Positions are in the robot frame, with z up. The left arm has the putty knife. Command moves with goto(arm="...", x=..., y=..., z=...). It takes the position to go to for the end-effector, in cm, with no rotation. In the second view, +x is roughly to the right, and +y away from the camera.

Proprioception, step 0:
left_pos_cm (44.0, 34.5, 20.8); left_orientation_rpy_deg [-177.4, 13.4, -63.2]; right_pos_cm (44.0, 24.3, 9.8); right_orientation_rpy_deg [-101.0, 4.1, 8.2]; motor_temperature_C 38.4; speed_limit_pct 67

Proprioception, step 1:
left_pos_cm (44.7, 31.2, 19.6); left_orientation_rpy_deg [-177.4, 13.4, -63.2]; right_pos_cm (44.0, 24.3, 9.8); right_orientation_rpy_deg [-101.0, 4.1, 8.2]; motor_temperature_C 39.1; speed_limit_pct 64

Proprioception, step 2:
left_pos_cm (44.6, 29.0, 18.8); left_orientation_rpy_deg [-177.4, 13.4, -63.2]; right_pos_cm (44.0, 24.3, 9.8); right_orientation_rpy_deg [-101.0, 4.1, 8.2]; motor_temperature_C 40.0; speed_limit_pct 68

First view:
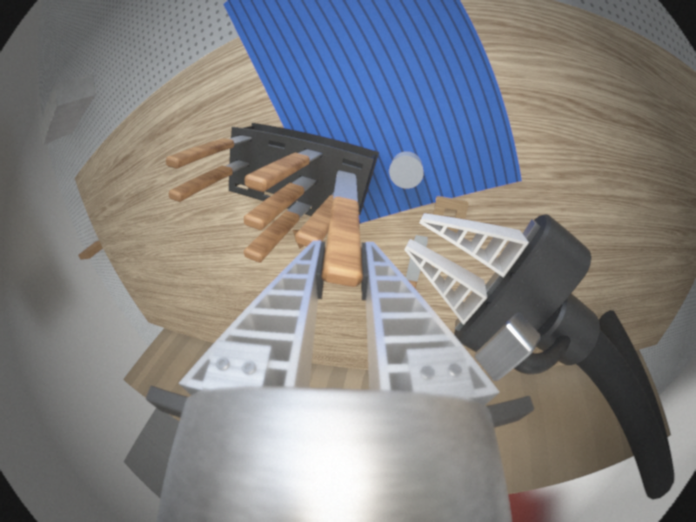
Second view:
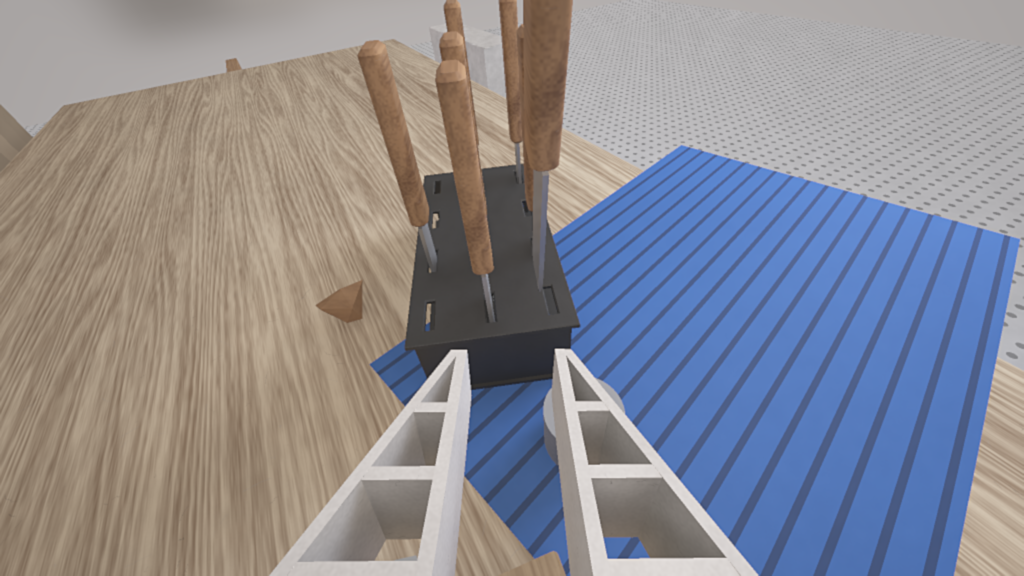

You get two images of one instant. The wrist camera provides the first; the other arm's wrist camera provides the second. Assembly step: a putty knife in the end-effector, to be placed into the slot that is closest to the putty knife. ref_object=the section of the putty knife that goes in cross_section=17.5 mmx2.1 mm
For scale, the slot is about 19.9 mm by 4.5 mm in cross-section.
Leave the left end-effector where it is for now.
goto(arm="left", x=44.6, y=29.0, z=18.8)
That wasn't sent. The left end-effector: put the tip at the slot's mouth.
goto(arm="left", x=45.2, y=29.1, z=17.3)
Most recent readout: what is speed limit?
68%
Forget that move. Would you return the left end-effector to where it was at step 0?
goto(arm="left", x=44.0, y=34.5, z=20.8)
